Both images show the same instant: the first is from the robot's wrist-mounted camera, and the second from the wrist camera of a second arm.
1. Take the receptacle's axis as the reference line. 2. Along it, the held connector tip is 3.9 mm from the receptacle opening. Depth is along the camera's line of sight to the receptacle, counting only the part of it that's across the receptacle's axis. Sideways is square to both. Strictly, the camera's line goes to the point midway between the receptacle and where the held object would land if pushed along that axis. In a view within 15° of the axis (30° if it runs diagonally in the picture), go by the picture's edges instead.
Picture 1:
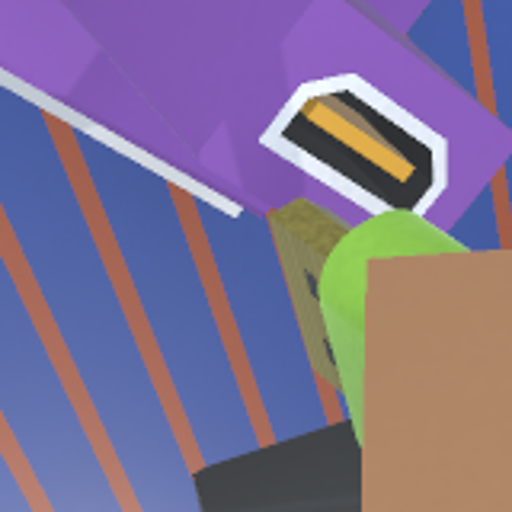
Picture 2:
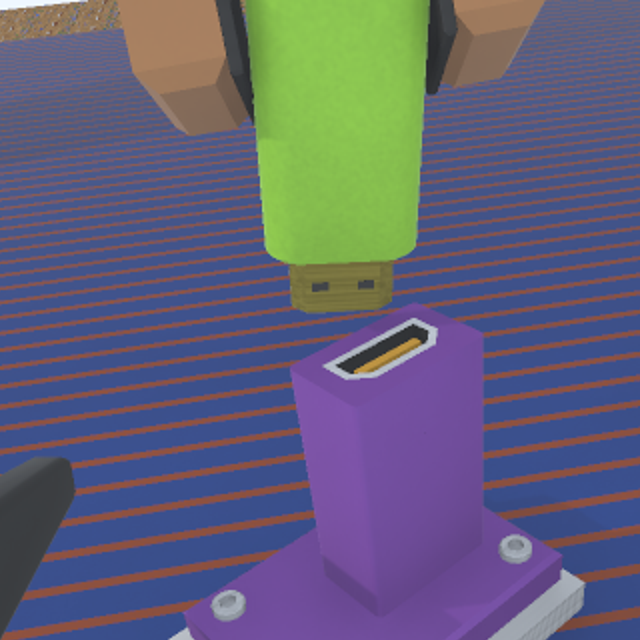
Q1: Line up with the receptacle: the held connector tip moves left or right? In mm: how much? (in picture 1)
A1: right, 9 mm

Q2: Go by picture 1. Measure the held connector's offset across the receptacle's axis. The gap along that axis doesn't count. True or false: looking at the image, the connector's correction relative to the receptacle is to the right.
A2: True

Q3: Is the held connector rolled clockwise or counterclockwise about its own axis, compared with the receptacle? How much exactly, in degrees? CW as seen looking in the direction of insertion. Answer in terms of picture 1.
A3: clockwise, 35.1°

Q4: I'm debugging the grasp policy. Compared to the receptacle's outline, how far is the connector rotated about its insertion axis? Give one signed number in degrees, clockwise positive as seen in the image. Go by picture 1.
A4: 35.1°

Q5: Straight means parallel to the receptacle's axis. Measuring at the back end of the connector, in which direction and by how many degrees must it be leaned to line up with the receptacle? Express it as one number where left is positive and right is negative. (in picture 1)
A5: +7.6°

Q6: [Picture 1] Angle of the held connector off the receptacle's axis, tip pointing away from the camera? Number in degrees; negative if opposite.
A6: 1.9

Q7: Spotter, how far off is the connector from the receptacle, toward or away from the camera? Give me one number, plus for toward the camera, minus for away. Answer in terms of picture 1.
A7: -2 mm
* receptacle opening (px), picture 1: (368, 149)
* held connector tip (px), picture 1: (315, 278)
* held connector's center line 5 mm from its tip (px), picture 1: (354, 309)
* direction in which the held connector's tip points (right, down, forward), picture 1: [-0.58, -0.50, 0.64]
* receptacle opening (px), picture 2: (387, 350)
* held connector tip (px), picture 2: (342, 303)
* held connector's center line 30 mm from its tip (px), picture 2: (338, 81)
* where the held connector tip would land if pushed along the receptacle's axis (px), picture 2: (344, 328)
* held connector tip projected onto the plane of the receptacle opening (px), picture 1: (289, 248)

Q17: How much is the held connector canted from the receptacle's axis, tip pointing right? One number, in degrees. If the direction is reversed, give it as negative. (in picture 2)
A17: -5.1
